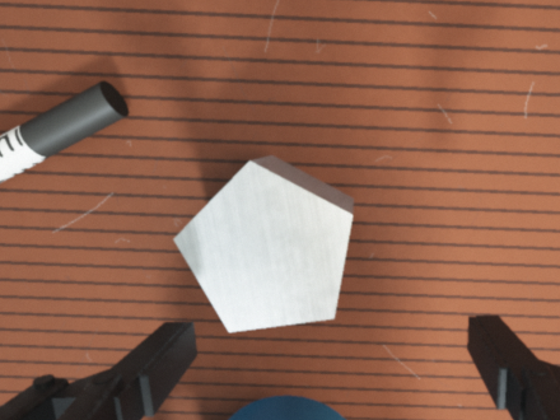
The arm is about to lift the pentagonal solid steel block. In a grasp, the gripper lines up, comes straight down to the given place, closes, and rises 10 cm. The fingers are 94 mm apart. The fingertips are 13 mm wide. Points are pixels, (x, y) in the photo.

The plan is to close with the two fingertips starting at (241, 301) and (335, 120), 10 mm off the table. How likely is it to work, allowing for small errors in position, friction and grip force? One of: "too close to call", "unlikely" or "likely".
too close to call
